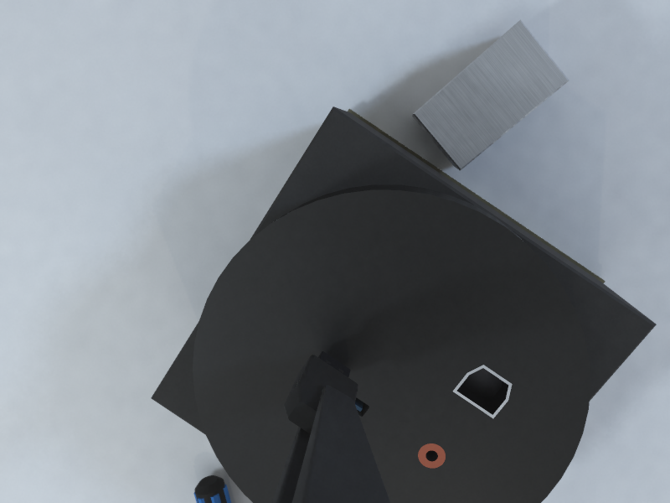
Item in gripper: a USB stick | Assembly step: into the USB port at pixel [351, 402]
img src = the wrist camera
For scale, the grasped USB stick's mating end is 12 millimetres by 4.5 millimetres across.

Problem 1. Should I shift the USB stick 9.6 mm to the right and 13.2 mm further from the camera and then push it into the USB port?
Yes. It's already straight, so go ahead.
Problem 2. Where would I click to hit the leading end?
(333, 364)
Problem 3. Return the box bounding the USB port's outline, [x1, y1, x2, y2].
[333, 387, 370, 417]
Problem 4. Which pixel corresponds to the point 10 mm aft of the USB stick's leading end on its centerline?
(329, 376)
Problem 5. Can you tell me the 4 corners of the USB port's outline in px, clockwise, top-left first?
(340, 387), (370, 406), (362, 417), (333, 397)
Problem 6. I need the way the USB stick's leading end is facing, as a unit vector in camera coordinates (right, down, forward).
[0.13, -0.20, 0.97]
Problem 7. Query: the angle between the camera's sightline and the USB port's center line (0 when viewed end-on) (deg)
27
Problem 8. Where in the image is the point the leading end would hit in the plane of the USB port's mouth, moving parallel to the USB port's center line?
(334, 361)
